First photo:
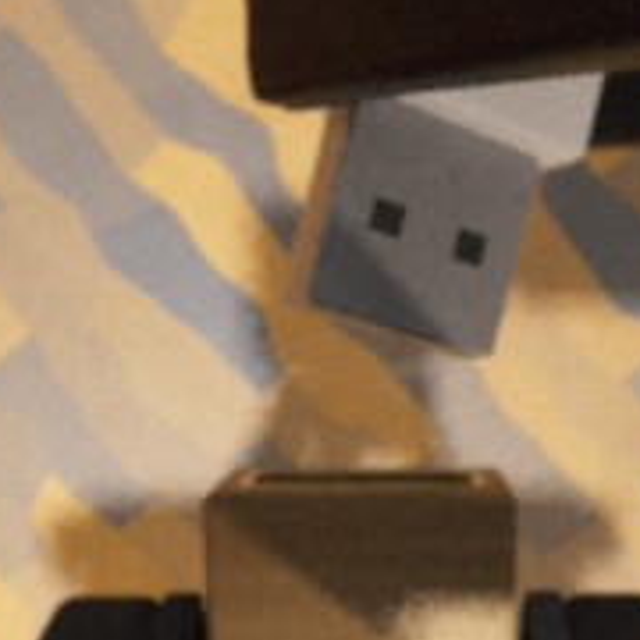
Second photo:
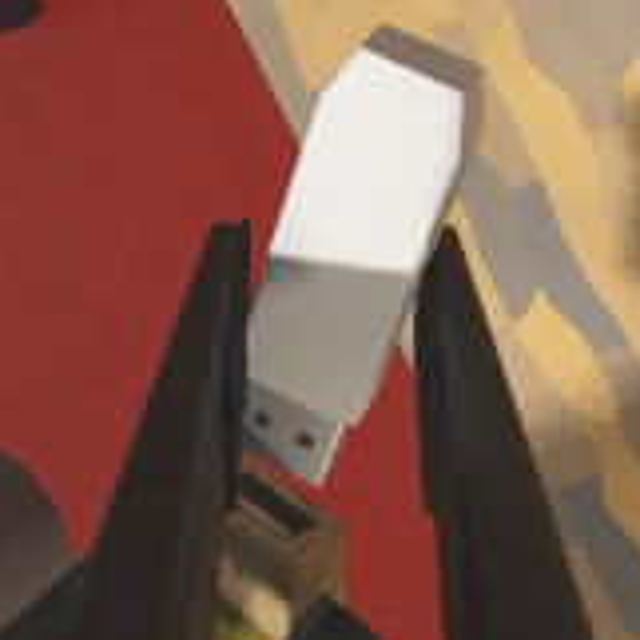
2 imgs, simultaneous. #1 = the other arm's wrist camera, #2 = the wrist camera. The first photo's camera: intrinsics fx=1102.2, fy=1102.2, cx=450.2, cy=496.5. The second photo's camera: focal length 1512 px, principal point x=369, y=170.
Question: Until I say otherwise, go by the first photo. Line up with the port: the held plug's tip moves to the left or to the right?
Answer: left
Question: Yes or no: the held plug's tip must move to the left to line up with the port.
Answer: yes
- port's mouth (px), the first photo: x=363, y=479
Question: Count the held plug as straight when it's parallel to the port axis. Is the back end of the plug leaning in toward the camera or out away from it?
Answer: away
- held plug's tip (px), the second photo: x=278, y=453
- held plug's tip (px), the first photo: x=388, y=332
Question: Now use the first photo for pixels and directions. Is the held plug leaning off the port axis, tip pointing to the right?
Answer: no
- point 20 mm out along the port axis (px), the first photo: x=361, y=121
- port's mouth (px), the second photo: x=266, y=506
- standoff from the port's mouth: 8.5 mm
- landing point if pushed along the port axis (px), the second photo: x=278, y=510
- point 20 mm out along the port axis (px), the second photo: x=264, y=368
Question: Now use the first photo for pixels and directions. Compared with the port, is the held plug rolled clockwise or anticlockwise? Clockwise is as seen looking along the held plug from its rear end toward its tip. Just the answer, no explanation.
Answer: anticlockwise
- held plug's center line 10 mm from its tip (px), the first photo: x=430, y=162
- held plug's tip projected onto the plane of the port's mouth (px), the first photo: x=388, y=477
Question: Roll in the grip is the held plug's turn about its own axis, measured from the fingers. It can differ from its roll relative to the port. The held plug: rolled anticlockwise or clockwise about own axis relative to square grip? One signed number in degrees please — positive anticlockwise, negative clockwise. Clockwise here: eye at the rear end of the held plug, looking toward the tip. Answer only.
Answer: -21
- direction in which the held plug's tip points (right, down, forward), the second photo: [-0.29, 0.79, 0.54]
